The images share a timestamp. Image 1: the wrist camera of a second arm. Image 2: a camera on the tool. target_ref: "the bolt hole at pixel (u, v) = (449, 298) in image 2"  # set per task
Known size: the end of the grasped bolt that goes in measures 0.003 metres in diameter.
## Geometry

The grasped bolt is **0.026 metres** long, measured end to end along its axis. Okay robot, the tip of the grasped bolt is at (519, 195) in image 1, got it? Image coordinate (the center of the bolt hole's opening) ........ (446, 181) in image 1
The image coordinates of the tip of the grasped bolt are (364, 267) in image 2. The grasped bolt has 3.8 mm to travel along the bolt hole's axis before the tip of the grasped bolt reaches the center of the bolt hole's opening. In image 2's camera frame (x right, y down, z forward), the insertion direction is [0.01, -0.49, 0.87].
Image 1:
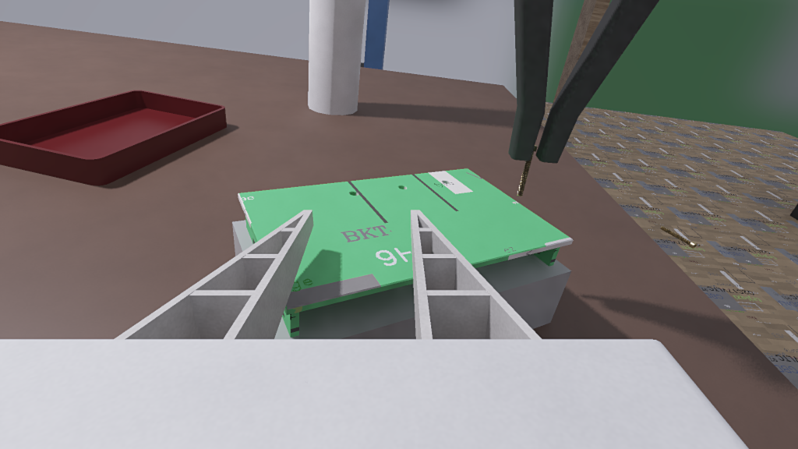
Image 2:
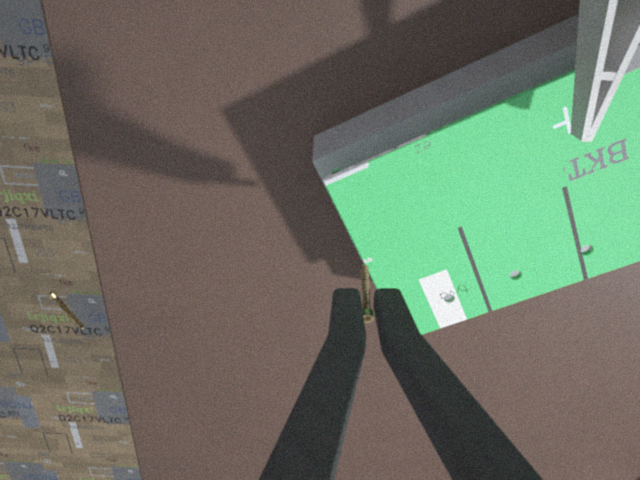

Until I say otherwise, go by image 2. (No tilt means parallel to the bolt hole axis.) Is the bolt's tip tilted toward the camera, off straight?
Yes.
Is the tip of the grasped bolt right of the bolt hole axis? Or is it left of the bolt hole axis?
Left
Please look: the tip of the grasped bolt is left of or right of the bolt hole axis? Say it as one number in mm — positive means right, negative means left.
-28
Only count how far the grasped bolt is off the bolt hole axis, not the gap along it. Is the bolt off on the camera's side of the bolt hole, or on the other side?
the camera's side
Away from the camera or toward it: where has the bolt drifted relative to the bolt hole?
Toward it
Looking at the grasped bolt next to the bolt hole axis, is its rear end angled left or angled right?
Left
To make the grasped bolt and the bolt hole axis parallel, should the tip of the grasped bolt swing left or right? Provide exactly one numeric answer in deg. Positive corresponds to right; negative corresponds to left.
-4
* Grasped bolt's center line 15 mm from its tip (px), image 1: (527, 167)
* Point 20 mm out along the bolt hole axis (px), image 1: (453, 146)
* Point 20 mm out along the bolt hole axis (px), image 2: (461, 331)
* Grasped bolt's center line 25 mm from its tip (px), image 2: (367, 316)
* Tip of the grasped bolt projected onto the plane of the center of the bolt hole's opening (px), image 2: (364, 261)
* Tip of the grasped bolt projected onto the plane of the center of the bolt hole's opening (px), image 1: (517, 202)
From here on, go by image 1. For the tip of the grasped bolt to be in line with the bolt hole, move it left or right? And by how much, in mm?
Left, 39 mm
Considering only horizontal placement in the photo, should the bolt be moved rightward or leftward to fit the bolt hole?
It should be moved leftward.
